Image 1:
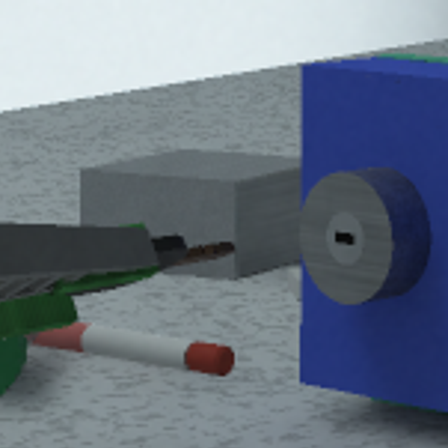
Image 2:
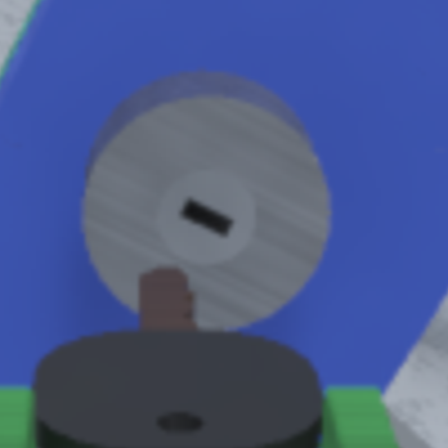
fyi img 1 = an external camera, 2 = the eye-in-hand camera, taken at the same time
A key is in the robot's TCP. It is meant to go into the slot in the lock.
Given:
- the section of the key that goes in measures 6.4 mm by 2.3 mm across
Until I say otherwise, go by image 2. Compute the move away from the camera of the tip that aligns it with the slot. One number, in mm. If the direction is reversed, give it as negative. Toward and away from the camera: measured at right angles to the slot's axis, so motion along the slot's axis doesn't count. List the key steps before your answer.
Image 2: tip at x=168, y=276, slot at x=206, y=218
Image 1: tip at x=231, y=248, slot at x=345, y=238
Let g be the gap along the axis, d the offset away from image 2's camera, and s the offset to the right in image 2
s ≈ -5.0 mm
In image 2 it looks 5.6 mm out along the axis: 0.33 g + 0.94 d + 0.04 s = 5.6
In image 1 it looks 25.8 mm out along the axis: 0.72 g - 0.25 d - 0.65 s = 25.8
Solving: g = 29.8 mm, d = -4.3 mm
Answer: 4.3

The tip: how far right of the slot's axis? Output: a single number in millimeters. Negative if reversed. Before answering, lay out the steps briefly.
Tip at x=168, y=276, slot at x=206, y=218
Gap along the axis ≈ 29.8 mm
Pushed straight in, it lands at x=163, y=189
Its miss has a component of 40.5 px left
Scale that way ≈ 8.03 px/mm
Offset = 40.5 / 8.03 = 5.0 mm
Answer: -5.0

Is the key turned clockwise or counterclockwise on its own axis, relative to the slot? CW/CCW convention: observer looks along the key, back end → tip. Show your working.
Across its tip, its midline runs from x=159, y=275 to x=177, y=276
Matched to the slot, that would run from x=160, y=272 to x=176, y=279
So it's rolled about 27° counterclockwise
Answer: Counterclockwise

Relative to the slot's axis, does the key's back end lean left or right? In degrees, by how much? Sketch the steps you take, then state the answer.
Tip at x=168, y=276
30 mm back along its center line: x=176, y=394
If it were straight, that would be at x=176, y=394
The difference has a component of 0.0 px right
At about 11.07 px/mm, that's 0.0 / 11.07 = 0.0 mm
Its back end leans asin(0.0 / 30) = 0° that way
Answer: 0 degrees
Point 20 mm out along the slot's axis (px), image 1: x=283, y=248
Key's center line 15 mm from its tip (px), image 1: x=181, y=256
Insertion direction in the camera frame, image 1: [0.61, -0.02, 0.79]
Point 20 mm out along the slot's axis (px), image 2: x=214, y=275
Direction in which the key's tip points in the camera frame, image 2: [-0.05, -0.40, 0.91]
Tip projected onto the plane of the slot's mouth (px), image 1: x=325, y=232

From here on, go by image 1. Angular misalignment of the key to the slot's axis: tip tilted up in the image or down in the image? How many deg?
0 degrees
